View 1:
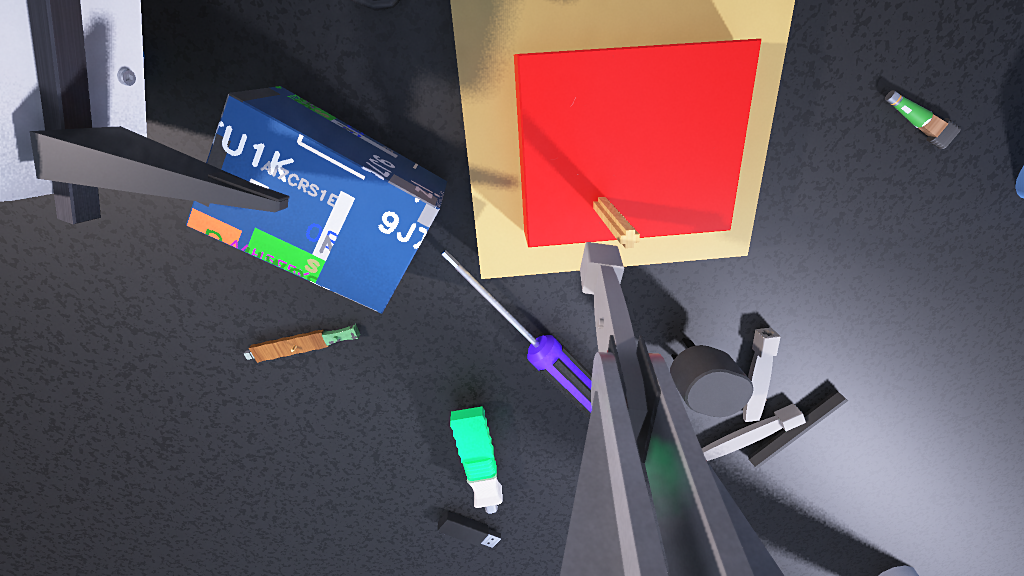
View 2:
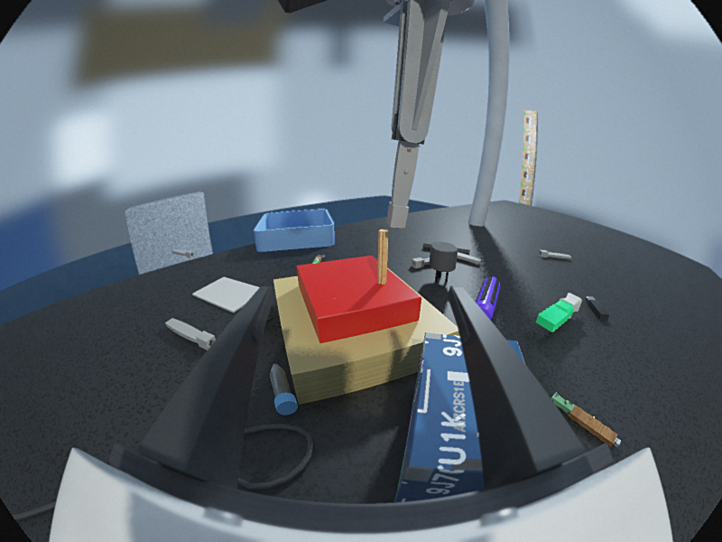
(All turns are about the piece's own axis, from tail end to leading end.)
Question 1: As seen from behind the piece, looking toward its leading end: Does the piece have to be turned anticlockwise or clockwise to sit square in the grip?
anticlockwise
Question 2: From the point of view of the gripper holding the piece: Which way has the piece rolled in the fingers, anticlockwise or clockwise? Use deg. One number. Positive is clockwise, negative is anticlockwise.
7
